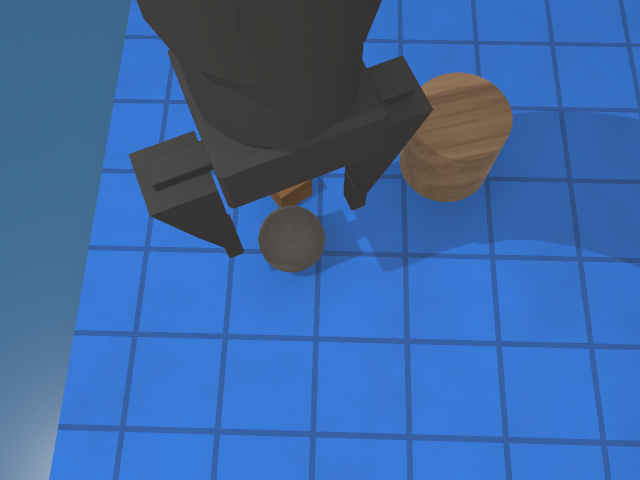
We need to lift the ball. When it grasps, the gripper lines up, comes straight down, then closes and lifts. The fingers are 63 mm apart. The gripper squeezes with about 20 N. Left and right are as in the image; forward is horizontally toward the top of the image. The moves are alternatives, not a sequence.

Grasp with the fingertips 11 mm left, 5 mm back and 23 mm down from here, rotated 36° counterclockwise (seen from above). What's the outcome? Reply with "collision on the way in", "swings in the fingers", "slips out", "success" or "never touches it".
success

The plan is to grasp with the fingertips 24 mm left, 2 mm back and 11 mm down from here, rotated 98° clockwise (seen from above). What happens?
The fingers miss it, and close on air.

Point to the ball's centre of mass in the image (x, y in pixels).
(291, 239)

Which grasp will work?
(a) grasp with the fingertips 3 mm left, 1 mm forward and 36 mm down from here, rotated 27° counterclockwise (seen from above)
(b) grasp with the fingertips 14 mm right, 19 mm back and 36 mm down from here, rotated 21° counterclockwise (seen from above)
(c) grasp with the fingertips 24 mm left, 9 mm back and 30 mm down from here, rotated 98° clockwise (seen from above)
(a)
